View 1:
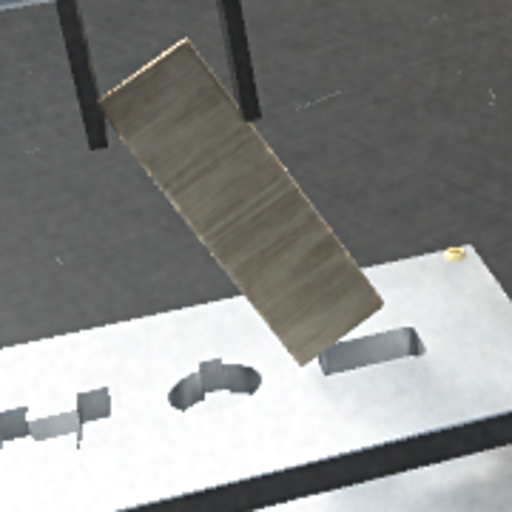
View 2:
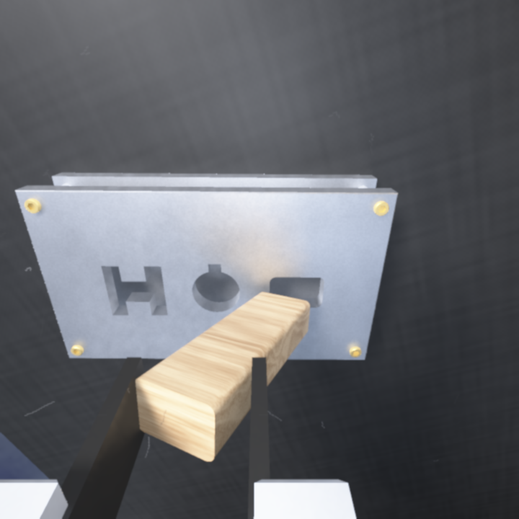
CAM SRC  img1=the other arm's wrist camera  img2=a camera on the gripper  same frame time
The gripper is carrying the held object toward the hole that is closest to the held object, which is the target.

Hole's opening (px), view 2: (296, 292)
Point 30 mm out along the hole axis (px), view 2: (305, 340)
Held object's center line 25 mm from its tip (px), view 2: (255, 339)
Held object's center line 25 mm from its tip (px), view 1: (268, 235)
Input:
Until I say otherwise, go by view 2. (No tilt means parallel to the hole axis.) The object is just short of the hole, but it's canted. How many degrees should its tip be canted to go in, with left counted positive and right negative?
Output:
+23°
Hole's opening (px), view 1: (370, 351)
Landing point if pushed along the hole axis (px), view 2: (281, 300)
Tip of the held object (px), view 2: (282, 312)
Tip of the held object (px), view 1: (339, 328)
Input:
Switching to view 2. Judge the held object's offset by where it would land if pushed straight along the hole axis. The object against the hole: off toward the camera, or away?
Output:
away
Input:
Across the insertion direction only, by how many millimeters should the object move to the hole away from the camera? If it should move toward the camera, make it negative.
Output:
-3 mm
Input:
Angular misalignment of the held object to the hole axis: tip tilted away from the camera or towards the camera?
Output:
Away
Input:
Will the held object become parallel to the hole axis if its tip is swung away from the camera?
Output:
No
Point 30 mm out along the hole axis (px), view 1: (349, 224)
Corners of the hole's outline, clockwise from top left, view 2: (269, 277), (324, 277), (321, 307), (268, 307)
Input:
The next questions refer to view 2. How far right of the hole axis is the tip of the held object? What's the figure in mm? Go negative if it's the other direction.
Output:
-7
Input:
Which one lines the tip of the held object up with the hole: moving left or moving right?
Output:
Right
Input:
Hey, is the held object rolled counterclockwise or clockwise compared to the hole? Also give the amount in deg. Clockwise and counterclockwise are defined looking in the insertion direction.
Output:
0 degrees
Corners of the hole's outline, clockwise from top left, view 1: (313, 347), (413, 324), (428, 354), (325, 379)
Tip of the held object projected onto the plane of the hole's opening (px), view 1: (346, 365)
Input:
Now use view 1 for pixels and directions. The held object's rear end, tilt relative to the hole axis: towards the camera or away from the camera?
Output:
Away
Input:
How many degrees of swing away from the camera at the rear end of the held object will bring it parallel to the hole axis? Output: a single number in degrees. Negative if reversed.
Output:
-10
